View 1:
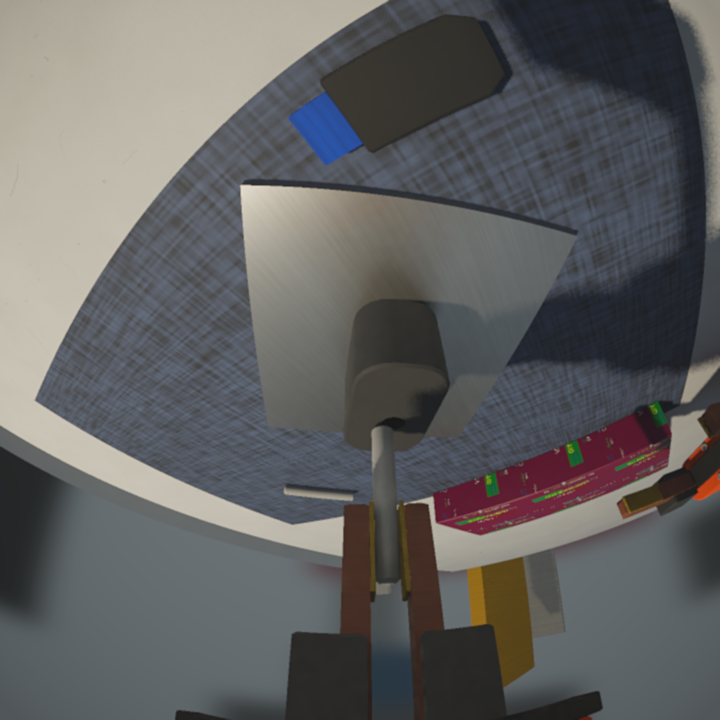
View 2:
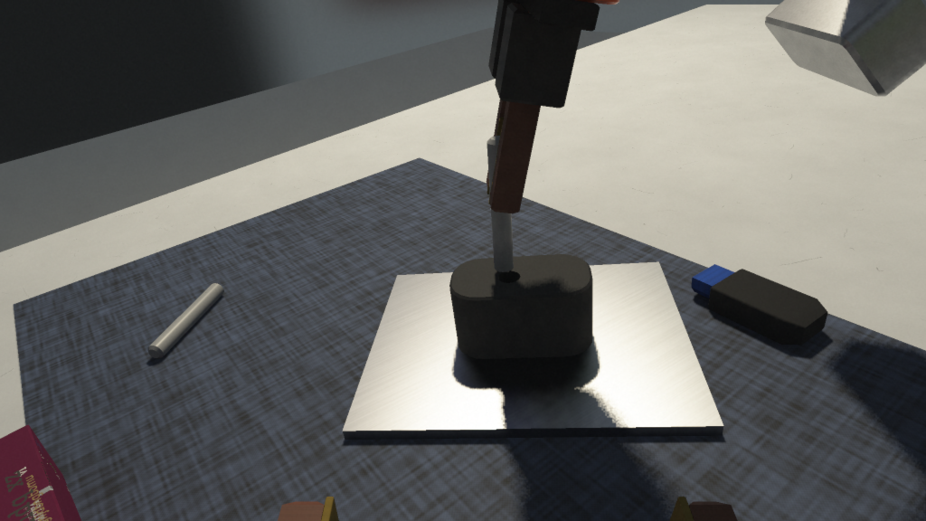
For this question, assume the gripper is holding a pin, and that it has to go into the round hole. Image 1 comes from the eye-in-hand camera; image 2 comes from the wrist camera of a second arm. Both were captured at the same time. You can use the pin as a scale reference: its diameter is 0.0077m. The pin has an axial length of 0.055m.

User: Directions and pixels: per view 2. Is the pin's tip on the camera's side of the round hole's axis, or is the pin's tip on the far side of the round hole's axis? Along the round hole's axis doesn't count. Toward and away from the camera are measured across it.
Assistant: Far side

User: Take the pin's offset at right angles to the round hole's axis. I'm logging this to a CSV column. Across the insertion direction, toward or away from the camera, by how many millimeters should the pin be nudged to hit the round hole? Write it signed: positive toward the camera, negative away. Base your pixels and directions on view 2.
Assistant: 3.8

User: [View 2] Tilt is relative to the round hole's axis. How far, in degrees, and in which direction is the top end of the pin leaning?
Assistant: 2° to the right

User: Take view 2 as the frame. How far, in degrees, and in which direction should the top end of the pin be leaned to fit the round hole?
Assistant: 2° to the left
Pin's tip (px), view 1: [382, 428]
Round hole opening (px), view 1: [393, 423]
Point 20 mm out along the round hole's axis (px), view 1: [396, 475]
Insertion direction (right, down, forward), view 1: [0.00, -0.76, 0.65]
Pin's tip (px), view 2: [504, 269]
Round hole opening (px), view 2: [509, 276]
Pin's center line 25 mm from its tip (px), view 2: [501, 213]
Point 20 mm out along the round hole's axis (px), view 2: [505, 232]
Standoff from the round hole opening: 1.2 mm
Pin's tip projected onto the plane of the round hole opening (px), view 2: [504, 272]
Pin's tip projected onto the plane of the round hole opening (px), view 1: [382, 425]

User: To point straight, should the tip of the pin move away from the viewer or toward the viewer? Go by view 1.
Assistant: toward

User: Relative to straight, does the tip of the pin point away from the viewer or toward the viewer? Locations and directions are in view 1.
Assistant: away
